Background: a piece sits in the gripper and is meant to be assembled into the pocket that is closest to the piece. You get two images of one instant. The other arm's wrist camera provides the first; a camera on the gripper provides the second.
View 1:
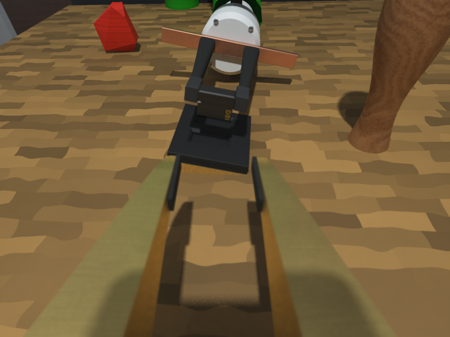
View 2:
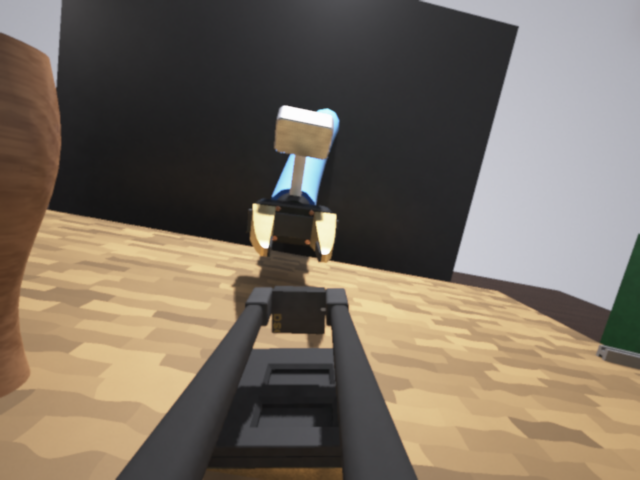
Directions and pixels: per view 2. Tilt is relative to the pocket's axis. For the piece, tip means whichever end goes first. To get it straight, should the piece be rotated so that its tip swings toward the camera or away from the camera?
Away from the camera

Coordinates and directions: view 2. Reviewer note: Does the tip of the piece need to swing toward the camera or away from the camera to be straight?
The tip needs to swing 5° away from the camera.
